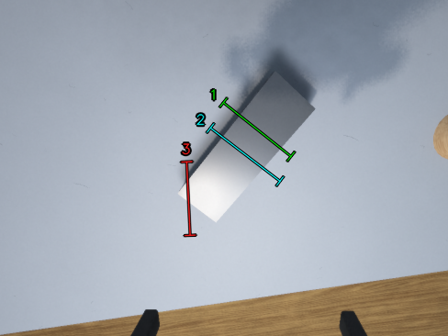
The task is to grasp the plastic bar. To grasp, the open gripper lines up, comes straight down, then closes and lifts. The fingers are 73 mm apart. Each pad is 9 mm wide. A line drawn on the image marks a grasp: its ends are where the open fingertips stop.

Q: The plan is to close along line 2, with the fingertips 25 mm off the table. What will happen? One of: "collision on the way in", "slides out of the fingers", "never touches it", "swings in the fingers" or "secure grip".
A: secure grip
